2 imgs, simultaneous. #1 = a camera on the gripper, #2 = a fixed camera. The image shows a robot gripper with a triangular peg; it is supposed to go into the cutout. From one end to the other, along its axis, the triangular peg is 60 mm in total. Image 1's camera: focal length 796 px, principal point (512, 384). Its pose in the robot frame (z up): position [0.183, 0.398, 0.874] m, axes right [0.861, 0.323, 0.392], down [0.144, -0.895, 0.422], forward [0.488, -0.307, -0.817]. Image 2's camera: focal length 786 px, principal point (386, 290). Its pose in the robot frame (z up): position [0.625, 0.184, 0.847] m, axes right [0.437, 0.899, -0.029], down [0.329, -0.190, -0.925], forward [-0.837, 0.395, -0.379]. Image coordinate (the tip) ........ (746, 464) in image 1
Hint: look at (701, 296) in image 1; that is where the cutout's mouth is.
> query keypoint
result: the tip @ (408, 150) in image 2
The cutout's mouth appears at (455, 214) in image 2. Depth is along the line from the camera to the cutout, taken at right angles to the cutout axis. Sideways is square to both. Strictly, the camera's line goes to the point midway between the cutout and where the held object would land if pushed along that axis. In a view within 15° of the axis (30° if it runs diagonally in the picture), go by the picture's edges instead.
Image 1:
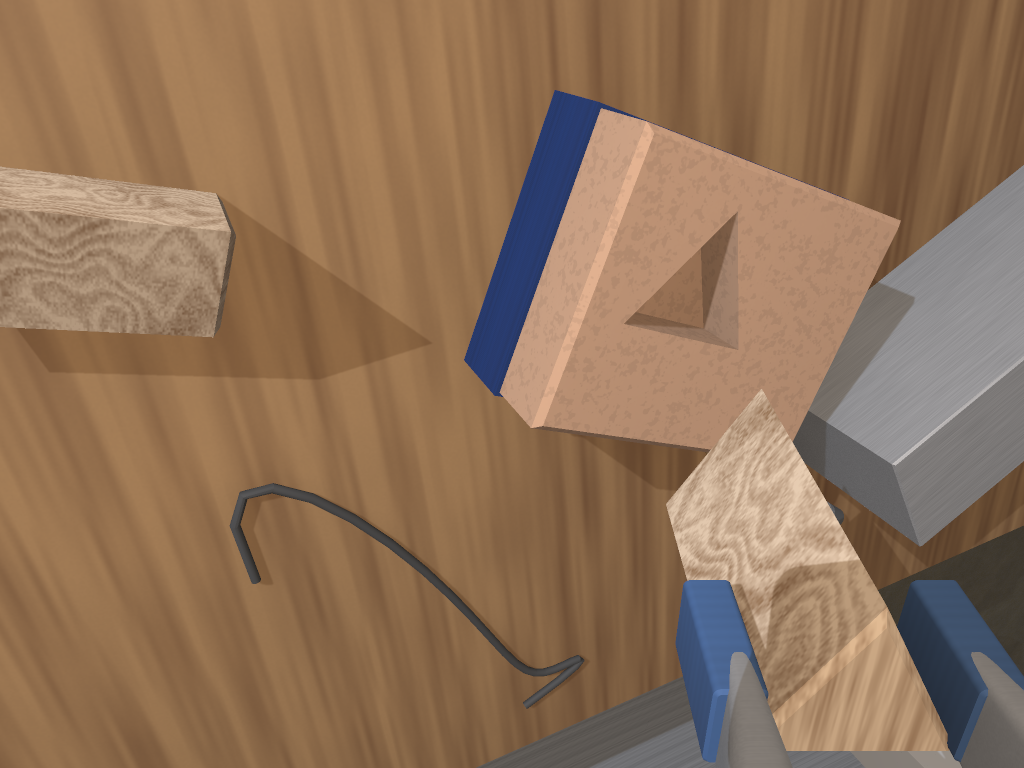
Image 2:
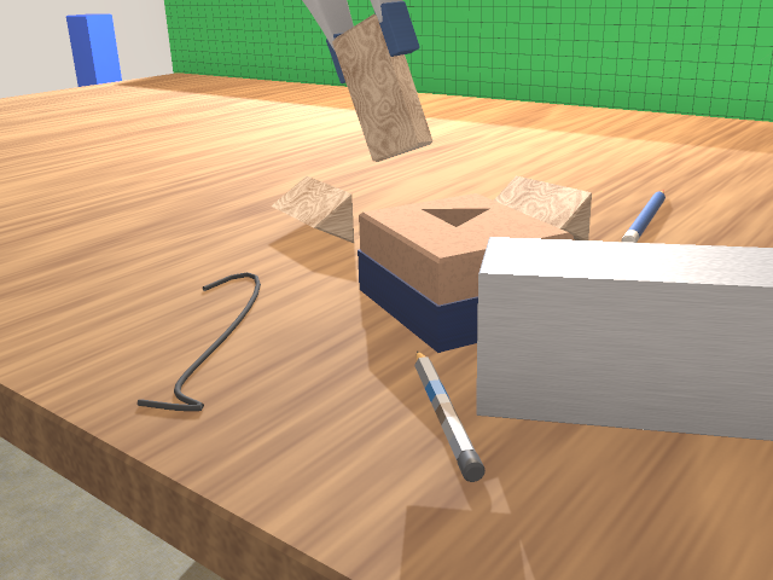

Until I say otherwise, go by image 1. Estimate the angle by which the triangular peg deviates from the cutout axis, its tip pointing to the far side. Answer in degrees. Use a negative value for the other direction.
18
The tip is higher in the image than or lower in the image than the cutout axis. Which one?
Lower
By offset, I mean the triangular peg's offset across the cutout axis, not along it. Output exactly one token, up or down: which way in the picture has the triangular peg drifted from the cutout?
down
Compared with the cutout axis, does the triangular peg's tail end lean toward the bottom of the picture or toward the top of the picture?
Down
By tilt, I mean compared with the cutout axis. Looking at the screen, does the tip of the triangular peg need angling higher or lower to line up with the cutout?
Lower
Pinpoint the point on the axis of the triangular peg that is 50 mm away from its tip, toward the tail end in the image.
(835, 656)
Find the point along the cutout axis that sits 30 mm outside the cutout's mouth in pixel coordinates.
(790, 347)
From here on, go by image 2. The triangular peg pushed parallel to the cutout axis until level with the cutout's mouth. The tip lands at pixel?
(410, 221)
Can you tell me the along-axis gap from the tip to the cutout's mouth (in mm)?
34 mm
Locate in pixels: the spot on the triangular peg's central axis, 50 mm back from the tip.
(373, 45)
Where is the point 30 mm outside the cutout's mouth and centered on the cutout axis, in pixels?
(456, 153)
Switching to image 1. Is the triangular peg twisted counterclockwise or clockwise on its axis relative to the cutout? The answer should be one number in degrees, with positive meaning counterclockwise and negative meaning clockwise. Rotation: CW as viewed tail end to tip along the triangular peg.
21
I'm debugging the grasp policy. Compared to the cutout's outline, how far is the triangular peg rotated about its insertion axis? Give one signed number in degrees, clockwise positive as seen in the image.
-21°
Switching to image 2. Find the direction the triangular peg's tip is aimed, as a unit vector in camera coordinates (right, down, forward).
[0.32, 0.94, 0.11]
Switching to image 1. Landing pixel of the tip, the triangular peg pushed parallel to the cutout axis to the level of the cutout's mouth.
(655, 391)
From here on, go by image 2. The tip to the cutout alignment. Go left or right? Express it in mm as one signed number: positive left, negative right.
-22
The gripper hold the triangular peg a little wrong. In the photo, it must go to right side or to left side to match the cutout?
Right side
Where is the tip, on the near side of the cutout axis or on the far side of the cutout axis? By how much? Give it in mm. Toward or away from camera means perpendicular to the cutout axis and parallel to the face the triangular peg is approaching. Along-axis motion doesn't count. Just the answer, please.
Near side, 10 mm
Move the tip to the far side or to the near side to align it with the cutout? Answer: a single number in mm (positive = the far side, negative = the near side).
10
